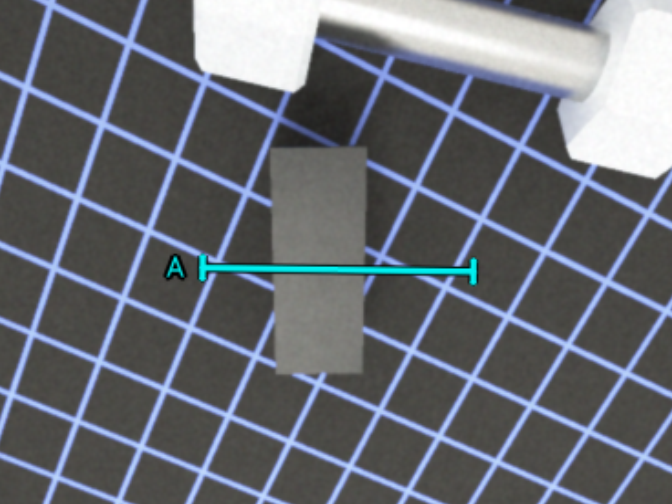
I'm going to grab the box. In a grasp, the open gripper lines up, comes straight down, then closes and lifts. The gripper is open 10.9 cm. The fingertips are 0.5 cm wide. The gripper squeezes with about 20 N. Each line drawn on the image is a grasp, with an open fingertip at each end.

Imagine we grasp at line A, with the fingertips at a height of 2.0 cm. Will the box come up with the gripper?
Yes
